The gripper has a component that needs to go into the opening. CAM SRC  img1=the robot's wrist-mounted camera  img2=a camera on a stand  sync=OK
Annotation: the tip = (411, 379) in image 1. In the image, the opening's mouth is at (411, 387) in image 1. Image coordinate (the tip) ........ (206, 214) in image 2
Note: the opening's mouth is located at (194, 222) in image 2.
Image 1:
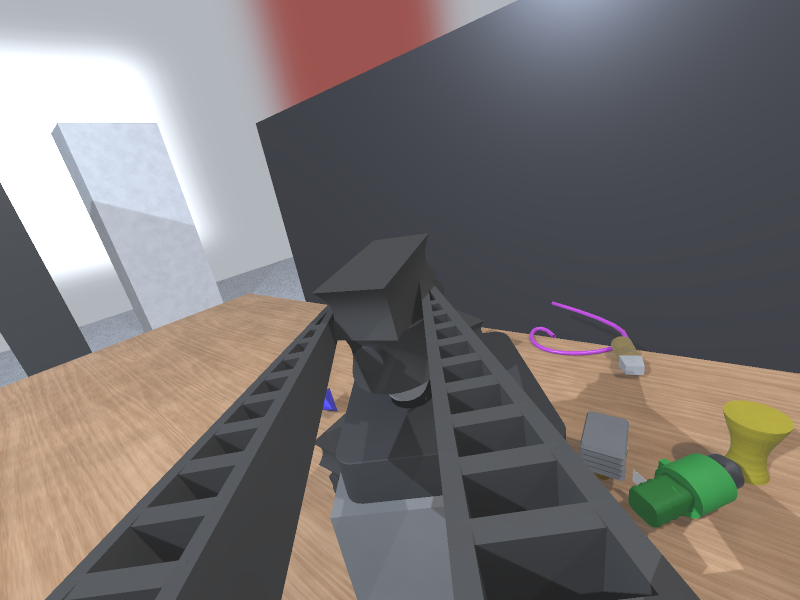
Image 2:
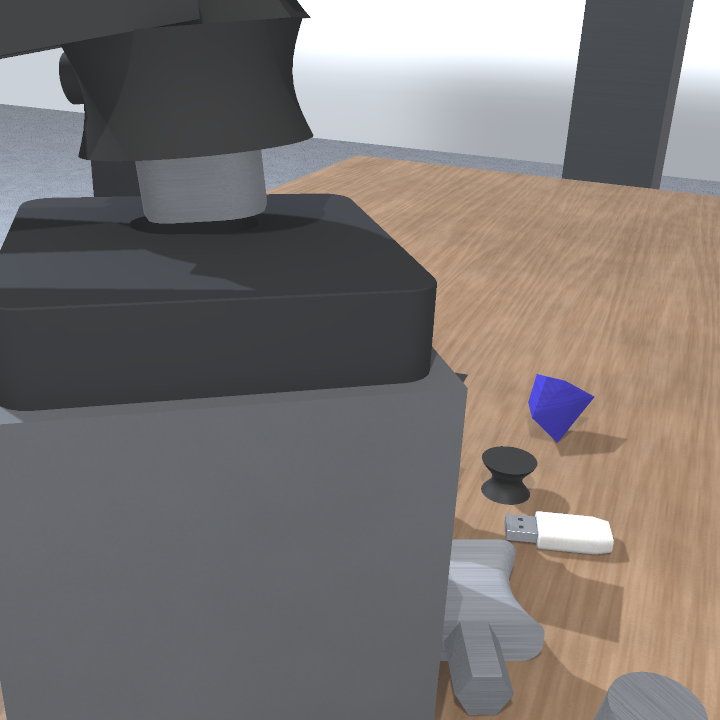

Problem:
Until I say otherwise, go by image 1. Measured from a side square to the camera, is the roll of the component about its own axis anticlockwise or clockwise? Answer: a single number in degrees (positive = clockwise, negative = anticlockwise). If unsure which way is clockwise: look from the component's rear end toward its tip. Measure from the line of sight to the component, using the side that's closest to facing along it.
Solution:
28
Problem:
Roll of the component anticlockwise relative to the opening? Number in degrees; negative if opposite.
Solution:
-20
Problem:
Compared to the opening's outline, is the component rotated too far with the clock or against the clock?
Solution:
with
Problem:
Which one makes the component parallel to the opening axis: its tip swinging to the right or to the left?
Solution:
Left
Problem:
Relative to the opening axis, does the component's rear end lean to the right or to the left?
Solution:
Left
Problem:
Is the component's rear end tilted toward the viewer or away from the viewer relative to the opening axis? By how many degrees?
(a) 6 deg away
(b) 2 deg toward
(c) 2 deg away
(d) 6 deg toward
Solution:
d
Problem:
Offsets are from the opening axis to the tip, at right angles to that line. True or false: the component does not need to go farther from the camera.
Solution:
True
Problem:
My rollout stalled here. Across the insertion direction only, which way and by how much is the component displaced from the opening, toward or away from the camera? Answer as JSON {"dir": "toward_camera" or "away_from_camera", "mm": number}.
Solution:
{"dir": "away_from_camera", "mm": 3}
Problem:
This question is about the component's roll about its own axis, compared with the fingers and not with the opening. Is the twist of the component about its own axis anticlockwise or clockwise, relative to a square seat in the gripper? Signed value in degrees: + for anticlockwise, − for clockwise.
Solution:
-20
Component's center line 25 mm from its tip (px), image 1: (399, 338)
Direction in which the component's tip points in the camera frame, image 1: [0.23, 0.88, 0.42]
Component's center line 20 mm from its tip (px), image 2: (195, 133)
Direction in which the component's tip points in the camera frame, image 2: [0.07, 0.93, 0.36]
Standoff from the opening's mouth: 2 mm
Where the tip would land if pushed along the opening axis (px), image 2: (207, 222)
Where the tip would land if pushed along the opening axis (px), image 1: (411, 383)
